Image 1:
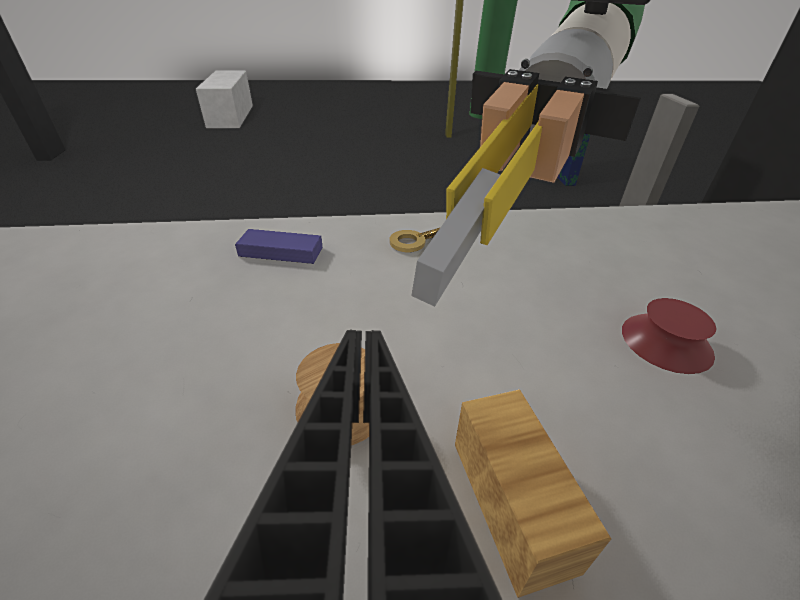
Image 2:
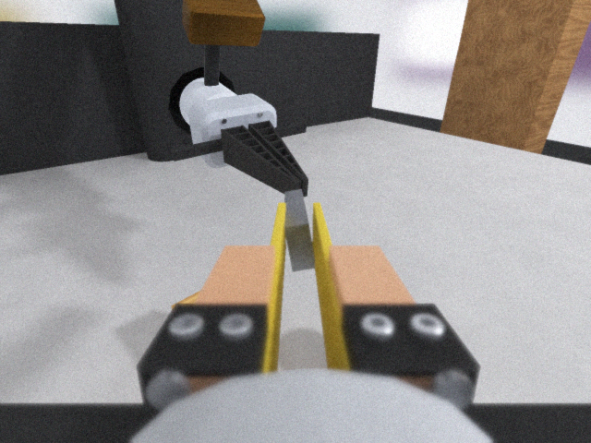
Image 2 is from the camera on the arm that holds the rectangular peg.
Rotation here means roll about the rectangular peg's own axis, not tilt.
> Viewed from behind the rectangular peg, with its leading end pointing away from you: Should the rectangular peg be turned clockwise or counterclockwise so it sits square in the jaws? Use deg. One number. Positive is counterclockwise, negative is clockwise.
-10
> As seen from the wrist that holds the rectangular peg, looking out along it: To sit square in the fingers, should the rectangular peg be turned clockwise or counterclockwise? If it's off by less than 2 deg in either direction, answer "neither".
Clockwise
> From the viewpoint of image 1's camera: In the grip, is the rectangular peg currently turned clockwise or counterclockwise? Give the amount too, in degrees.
Clockwise, 10 deg
